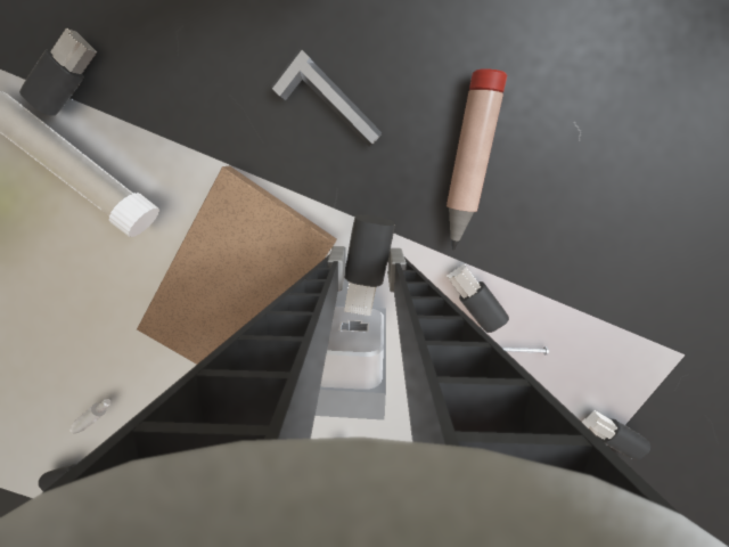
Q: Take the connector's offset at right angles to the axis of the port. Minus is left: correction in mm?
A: -1.3 mm
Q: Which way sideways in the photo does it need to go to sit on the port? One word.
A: left
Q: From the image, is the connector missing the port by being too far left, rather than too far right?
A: No
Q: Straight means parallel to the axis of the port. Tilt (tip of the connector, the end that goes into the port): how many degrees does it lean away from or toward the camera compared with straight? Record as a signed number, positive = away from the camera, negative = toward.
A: 3°
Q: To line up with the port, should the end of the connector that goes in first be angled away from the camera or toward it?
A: toward
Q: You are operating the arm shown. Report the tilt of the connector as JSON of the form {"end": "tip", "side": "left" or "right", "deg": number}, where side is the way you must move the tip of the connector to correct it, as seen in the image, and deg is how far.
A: {"end": "tip", "side": "right", "deg": 9}
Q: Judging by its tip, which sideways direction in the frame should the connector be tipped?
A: Right
